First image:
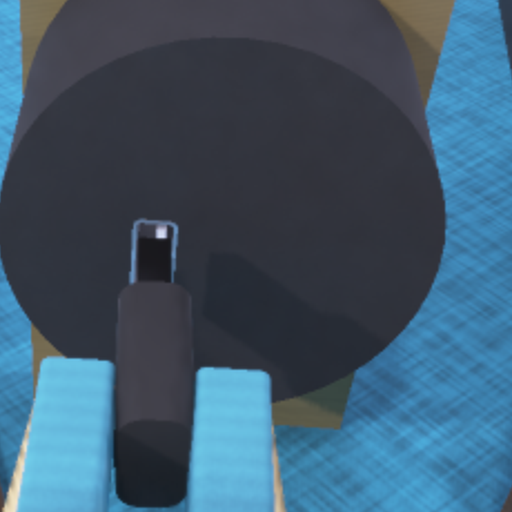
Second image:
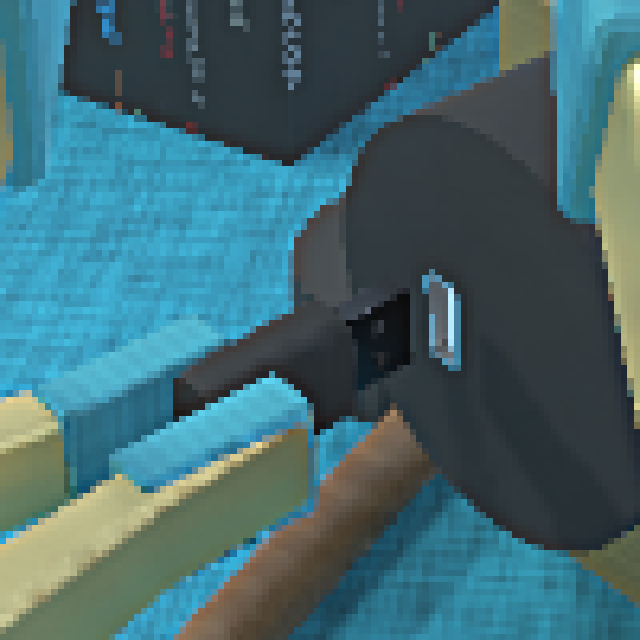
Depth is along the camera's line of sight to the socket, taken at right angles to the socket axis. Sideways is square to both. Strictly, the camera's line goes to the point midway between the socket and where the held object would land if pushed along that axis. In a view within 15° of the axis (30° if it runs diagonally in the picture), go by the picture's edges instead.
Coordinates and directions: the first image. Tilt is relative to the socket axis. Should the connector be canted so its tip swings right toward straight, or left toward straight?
Right
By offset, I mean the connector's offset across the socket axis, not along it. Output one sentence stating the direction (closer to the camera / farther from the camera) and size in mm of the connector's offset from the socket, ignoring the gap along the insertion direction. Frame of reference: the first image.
The connector is 4 mm closer to the camera.
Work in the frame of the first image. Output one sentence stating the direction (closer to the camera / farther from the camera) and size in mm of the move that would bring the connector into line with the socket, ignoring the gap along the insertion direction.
Move it 4 mm farther from the camera.
